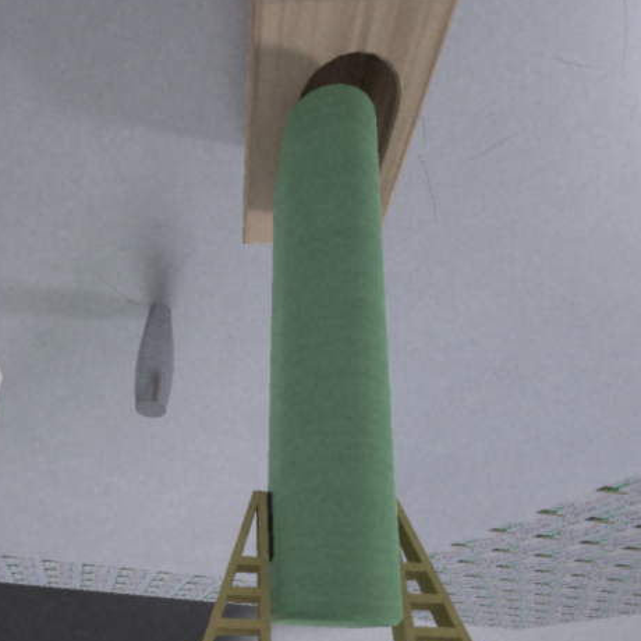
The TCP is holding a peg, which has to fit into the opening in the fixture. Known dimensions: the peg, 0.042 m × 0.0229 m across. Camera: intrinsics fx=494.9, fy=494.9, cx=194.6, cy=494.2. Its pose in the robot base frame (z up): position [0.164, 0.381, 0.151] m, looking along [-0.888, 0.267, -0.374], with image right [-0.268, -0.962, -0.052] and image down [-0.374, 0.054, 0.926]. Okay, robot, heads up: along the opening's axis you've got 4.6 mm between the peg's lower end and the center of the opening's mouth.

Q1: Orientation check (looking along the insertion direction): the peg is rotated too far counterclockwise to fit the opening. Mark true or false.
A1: False

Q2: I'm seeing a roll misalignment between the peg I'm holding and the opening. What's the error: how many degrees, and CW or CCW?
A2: 2.4° CW

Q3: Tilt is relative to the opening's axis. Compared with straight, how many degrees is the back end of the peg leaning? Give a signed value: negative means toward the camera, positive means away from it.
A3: +5.7°

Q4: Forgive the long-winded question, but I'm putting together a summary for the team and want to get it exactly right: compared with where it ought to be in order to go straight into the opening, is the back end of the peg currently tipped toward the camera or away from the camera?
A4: Away

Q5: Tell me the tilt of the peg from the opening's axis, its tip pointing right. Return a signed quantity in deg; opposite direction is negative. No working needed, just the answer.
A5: 2.4

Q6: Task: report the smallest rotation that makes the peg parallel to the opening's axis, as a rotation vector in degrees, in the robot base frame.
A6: [2, 6, 0]

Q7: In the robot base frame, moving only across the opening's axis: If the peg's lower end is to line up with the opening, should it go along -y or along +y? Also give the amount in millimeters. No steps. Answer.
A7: -y, 5.0 mm

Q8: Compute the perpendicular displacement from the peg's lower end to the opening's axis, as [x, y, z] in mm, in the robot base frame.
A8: [-0.7, -5.0, 0.0]

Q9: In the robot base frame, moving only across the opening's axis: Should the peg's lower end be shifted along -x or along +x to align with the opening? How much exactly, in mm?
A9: -x, 0.7 mm
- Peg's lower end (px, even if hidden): (320, 161)
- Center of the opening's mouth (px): (338, 149)
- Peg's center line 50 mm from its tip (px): (322, 318)
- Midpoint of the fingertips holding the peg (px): (322, 497)
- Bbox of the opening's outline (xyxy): [288, 55, 397, 219]
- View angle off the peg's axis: 40.7°
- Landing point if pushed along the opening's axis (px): (319, 150)
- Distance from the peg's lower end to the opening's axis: 5.1 mm
